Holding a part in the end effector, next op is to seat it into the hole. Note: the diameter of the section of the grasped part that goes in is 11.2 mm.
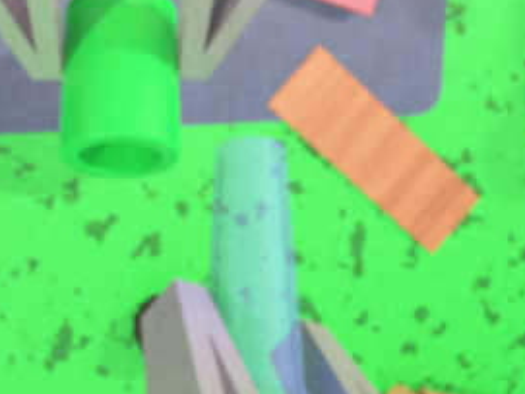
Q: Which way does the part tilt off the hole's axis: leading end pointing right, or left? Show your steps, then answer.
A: Leading end at (249, 149)
20 mm back along its center line: (252, 306)
If it were straight, that would be at (261, 306)
The difference has a component of 8.5 px left
At about 8.52 px/mm, that's 8.5 / 8.52 = 1.0 mm
Its back end leans asin(1.0 / 20) = 3° that way, so its leading end points right
Answer: right
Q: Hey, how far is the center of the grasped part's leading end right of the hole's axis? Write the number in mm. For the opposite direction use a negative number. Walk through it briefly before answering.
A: Leading end at (249, 149), hole at (119, 158)
Gap along the axis ≈ 4.9 mm
Pushed straight in, it lands at (247, 115)
Its miss has a component of 128.4 px right
Scale that way ≈ 7.12 px/mm
Offset = 128.4 / 7.12 = 18.0 mm
Answer: 18.0
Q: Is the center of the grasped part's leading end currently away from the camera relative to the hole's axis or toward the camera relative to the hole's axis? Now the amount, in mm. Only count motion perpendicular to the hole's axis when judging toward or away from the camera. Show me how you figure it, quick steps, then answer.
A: Leading end at (249, 149), hole at (119, 158)
Gap along the axis ≈ 4.9 mm
Pushed straight in, it lands at (247, 115)
Its miss has a component of 40.2 px toward the camera
Scale that way ≈ 2.82 px/mm
Offset = 40.2 / 2.82 = 14.3 mm
Answer: toward, 14.3 mm
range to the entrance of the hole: 12.3 cm
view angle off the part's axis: 68°
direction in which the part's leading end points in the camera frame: [0.05, -0.89, 0.45]
